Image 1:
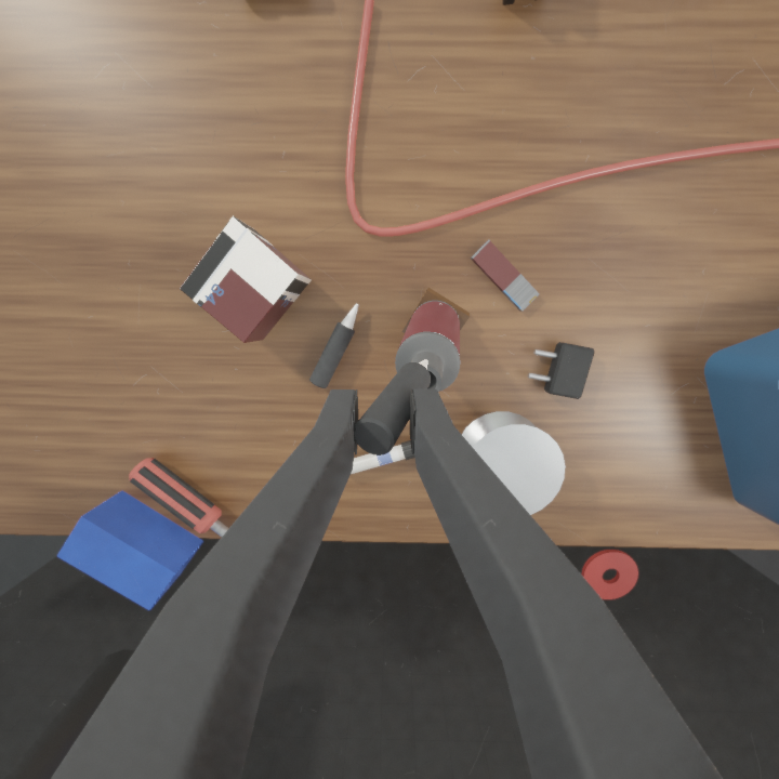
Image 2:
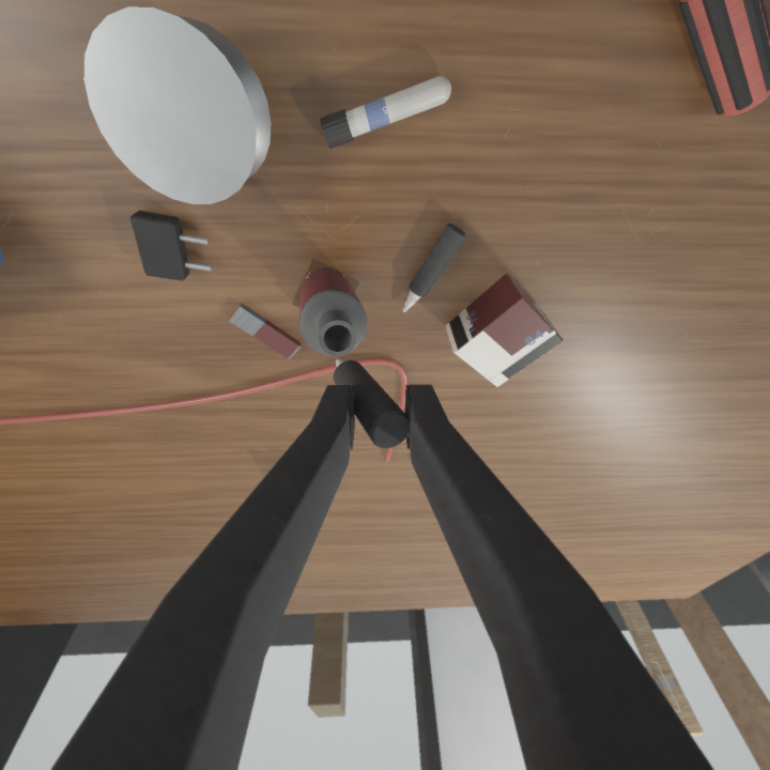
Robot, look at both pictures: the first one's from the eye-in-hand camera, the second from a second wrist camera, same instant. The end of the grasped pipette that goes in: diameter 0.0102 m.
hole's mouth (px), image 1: (423, 382)
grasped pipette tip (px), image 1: (426, 361)
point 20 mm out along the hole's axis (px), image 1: (420, 400)
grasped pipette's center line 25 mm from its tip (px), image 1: (411, 382)
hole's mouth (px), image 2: (337, 338)
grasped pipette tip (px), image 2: (337, 360)
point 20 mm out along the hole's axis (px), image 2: (341, 353)
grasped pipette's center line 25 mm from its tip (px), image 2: (352, 379)
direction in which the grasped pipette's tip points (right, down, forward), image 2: [-0.37, -0.40, 0.84]
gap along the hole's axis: 0.3 mm
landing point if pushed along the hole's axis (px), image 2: (337, 360)
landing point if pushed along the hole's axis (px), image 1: (426, 361)
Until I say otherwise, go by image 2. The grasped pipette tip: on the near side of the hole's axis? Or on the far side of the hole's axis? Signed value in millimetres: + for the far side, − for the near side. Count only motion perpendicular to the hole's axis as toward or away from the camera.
11.6
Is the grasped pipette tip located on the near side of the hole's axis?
no
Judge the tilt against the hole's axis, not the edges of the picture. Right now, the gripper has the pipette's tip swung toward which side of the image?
Left
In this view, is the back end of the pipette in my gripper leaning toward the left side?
No
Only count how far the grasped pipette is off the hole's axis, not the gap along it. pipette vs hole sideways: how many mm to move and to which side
2.6 mm, right
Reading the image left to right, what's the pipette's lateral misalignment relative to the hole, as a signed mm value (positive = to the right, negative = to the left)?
-2.6 mm
